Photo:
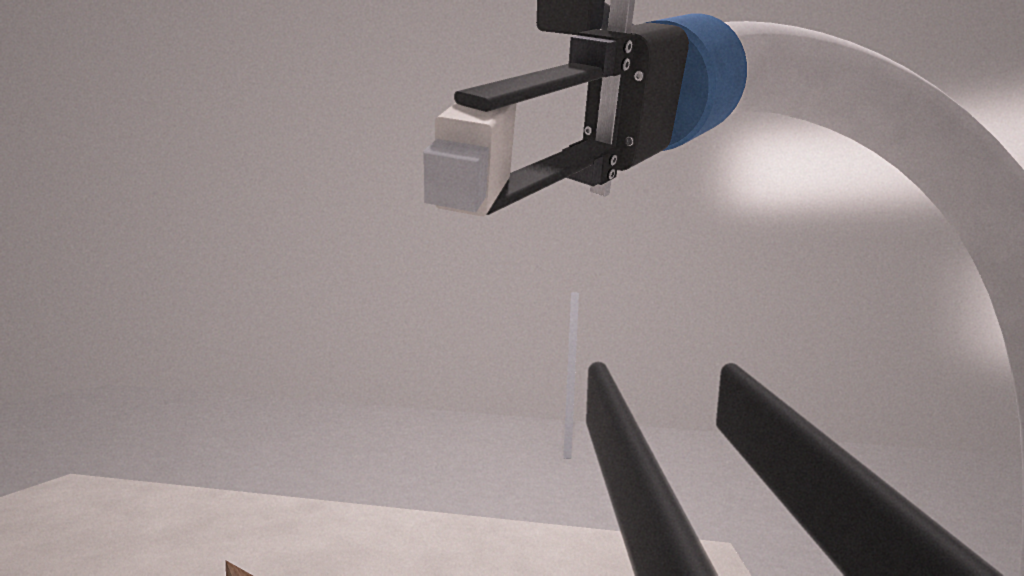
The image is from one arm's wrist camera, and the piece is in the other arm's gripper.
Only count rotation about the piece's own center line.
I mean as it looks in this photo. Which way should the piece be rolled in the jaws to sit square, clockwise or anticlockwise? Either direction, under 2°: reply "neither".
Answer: Anticlockwise
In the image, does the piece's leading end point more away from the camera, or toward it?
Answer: Toward
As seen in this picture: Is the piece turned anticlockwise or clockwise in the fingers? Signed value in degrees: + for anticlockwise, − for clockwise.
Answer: -4
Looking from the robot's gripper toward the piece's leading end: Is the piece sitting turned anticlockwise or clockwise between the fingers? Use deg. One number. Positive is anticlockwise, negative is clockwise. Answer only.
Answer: 4
